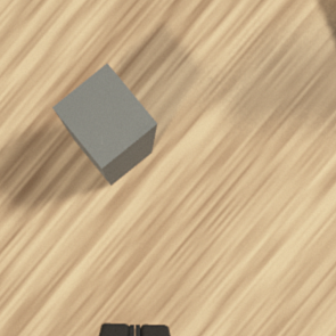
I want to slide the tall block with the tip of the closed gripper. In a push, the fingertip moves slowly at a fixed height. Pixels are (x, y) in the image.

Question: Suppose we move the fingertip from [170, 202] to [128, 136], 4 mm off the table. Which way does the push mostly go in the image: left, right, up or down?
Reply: up

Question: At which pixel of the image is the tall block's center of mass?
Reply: [109, 133]

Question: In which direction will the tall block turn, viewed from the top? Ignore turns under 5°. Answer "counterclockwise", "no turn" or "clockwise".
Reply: counterclockwise
